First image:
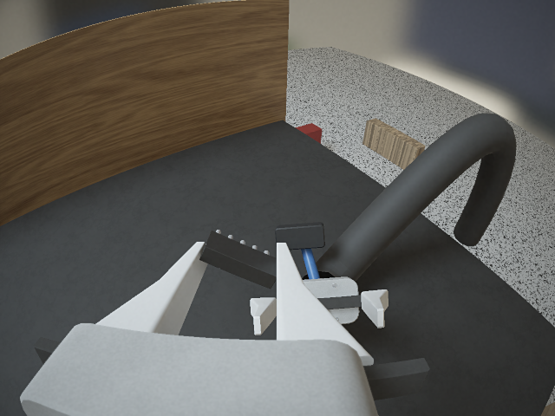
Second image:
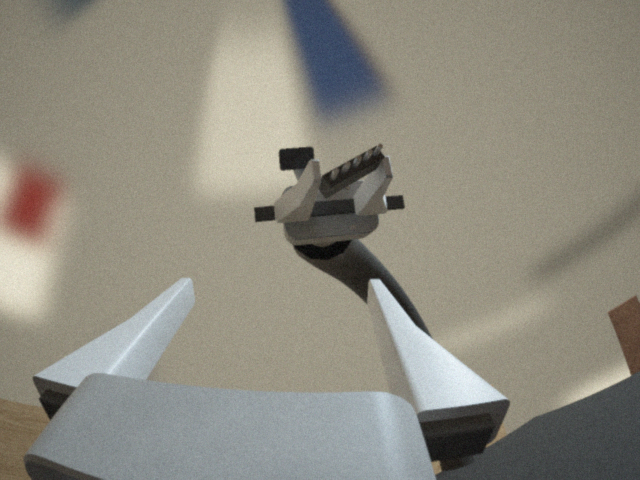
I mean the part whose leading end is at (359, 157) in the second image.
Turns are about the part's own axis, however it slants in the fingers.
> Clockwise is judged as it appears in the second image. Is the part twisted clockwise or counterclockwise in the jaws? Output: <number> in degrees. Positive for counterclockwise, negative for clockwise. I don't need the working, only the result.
27

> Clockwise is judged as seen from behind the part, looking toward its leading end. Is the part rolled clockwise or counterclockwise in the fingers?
clockwise

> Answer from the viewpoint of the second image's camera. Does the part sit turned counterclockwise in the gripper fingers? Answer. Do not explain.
yes

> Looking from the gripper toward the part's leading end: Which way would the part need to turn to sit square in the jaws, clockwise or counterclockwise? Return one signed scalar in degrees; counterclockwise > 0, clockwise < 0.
27
